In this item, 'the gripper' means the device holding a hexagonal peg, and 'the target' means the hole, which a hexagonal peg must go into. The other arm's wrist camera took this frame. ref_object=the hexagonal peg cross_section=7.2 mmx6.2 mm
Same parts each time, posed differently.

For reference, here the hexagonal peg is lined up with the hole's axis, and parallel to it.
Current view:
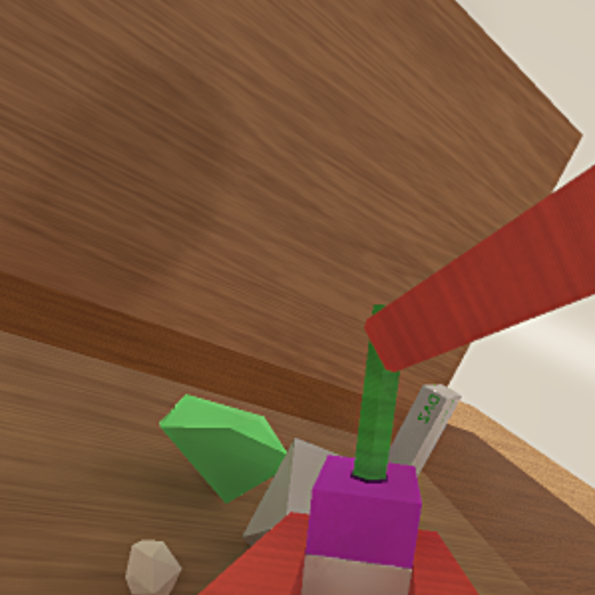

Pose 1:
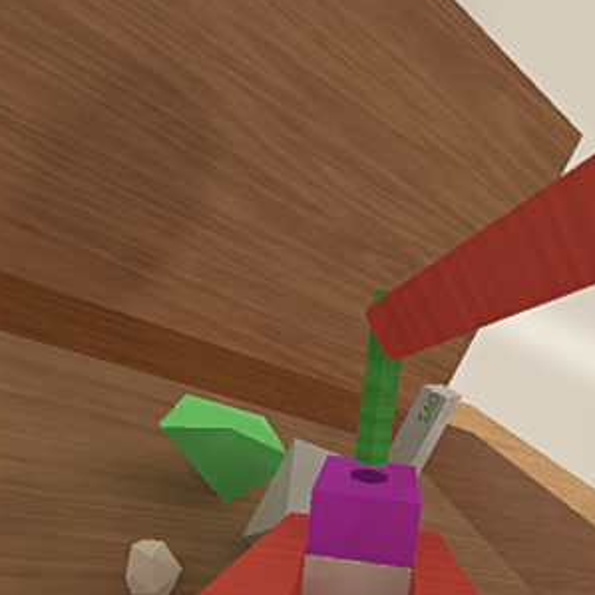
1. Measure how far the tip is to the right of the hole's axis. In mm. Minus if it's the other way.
-0.1

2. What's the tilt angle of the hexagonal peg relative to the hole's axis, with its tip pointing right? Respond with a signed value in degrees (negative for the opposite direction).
0

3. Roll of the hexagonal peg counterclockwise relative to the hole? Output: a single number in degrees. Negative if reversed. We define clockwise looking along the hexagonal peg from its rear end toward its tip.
0
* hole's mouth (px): [369, 476]
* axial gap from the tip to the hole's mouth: 3.0 mm

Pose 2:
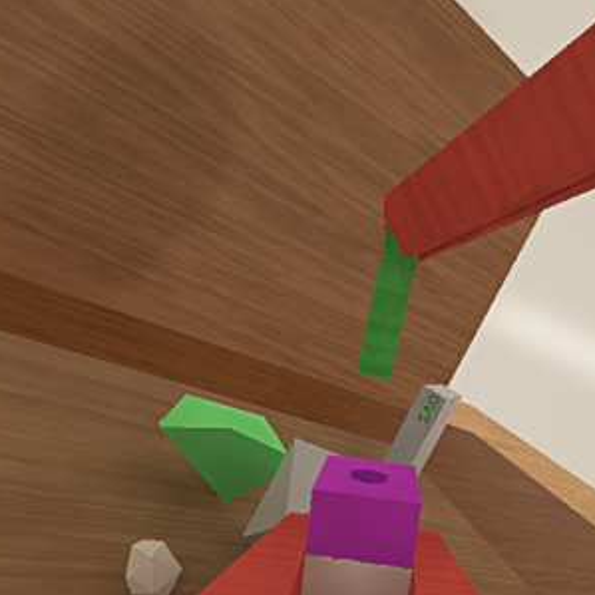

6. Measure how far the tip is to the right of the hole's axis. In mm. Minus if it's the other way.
-1.6

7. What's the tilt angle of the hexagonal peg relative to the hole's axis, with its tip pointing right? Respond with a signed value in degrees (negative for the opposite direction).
-5

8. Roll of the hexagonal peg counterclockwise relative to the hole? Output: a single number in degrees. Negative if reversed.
0
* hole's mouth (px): [369, 476]
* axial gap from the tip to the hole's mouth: 19.6 mm
